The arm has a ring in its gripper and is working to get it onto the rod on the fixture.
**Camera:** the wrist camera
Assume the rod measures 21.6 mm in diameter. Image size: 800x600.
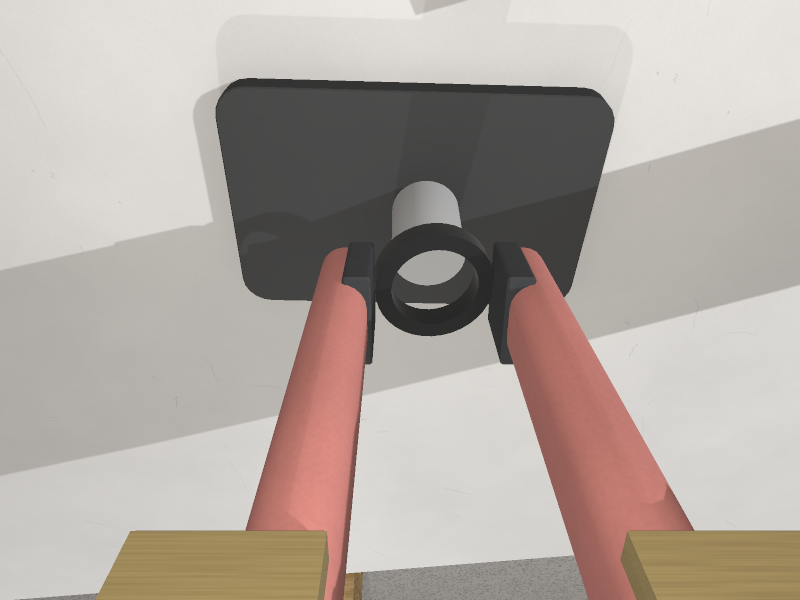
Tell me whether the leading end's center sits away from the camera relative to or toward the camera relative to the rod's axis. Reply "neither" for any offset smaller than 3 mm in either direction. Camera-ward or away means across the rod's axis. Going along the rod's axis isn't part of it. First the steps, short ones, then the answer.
Leading end at (431, 274), rod at (428, 256)
Gap along the axis ≈ 15.4 mm
Pushed straight on, it lands at (429, 242)
Its miss has a component of 13.1 px toward the camera
Scale that way ≈ 2.87 px/mm
Offset = 13.1 / 2.87 = 4.6 mm
So: toward
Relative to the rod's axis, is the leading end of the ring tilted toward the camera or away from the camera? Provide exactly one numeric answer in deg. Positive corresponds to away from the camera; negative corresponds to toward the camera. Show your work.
If it were straight, the ring would be seen about 36° from end-on
It's seen about 33° from end-on
Its tail end leans 36 - 33 = 3° toward the camera, so its leading end points away from the camera
So: +3
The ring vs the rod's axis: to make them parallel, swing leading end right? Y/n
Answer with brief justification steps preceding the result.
Leading end at (431, 274)
10 mm back along its center line: (437, 295)
If it were straight, that would be at (433, 297)
The difference has a component of 4.3 px right
At about 3.96 px/mm, that's 4.3 / 3.96 = 1.1 mm
Its tail end leans asin(1.1 / 10) = 6° that way, so its leading end points left
So: yes
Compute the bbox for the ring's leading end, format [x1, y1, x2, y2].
[373, 222, 488, 321]
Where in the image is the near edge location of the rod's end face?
(426, 224)
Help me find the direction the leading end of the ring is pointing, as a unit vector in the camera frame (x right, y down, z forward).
[-0.10, -0.56, 0.82]
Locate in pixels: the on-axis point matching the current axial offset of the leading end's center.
(430, 288)
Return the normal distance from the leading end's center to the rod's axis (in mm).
4.6
